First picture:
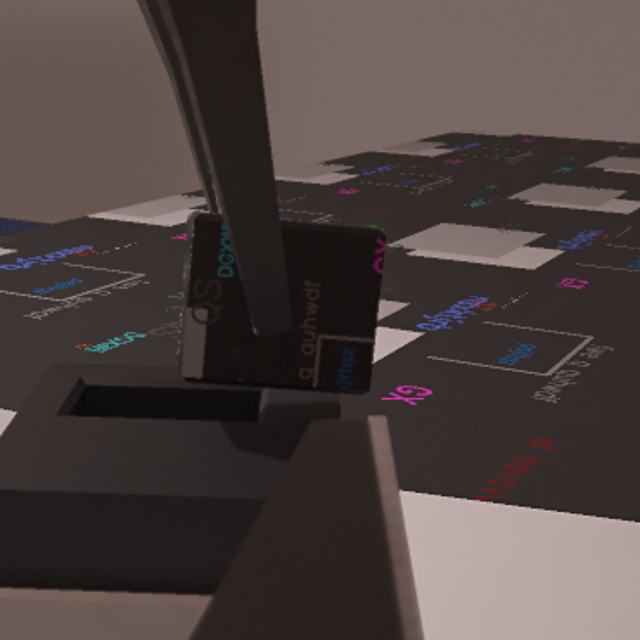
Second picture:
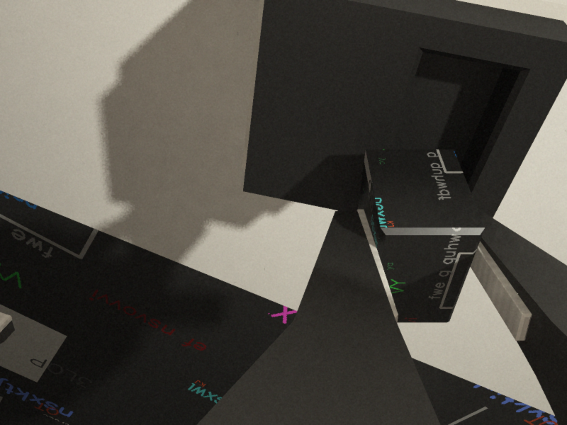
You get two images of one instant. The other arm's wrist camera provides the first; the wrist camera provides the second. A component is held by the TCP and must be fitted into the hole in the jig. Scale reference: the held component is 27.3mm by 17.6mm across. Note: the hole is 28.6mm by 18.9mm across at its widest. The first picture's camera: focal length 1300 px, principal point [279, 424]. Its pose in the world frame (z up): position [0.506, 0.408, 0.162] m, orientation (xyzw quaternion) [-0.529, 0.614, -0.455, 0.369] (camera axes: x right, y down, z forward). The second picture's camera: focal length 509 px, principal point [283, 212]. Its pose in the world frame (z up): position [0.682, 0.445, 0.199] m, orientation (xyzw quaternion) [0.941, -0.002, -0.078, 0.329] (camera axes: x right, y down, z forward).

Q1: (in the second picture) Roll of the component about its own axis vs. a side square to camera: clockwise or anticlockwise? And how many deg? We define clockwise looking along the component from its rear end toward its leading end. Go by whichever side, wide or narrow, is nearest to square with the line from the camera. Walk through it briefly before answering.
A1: Across its leading end, its midline runs from [362, 197] to [434, 197]
Square to the camera, that would run from [363, 205] to [435, 188]
So it's rolled about 18° clockwise
Answer: Clockwise, 18°
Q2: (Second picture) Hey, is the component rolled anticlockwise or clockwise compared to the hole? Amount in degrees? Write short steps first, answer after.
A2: Across its leading end, its midline runs from [362, 197] to [434, 197]
Matched to the hole, that would run from [363, 193] to [433, 200]
So it's rolled about 8° anticlockwise
Answer: Anticlockwise, 8°
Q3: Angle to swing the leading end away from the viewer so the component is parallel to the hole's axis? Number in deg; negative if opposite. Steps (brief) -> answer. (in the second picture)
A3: If it were straight, the component would be seen about 37° from end-on
It's seen about 43° from end-on
Its rear end leans 43 - 37 = 6° away from the viewer, so its leading end points toward the viewer
Answer: 6
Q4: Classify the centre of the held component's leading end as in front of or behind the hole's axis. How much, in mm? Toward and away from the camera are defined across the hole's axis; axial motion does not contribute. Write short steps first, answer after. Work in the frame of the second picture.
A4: The second picture: leading end at [398, 197], hole at [446, 129]
The first picture: leading end at [269, 380], hole at [167, 398]
Let g be the gap along the axis, d the offset away from the second picture's camera, and s the offset to the right in the second picture
s ≈ -11.4 mm
In the second picture it looks 12.1 mm out along the axis: 0.5 g + 0.86 d + 0.09 s = 12.1
In the first picture it looks 2.6 mm out along the axis: 0.95 g + 0.09 d + 0.28 s = 2.6
Solving: g = 4.9 mm, d = 12.4 mm
Answer: Behind, 12.4 mm
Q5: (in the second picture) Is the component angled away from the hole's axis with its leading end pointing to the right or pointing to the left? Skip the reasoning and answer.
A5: Left
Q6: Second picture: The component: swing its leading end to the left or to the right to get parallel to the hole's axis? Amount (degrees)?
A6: Right, 7°
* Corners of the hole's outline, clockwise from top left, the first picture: [86, 377], [262, 383], [257, 420], [64, 413]
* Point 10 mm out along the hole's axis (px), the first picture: [167, 335]
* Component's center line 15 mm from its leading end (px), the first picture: [278, 280]
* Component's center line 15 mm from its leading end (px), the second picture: [410, 247]
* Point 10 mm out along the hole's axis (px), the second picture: [451, 154]
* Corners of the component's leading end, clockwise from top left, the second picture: [369, 150], [447, 150], [423, 237], [357, 237]
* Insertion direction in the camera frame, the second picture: [0.15, -0.62, 0.77]
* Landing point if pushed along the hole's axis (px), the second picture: [397, 184]
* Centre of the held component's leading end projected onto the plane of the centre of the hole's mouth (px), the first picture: [268, 412]
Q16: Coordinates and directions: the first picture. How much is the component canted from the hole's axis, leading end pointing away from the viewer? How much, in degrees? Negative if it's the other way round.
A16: -9
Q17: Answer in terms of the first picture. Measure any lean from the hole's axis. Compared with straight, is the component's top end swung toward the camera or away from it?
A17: The top end is swung away from the camera.
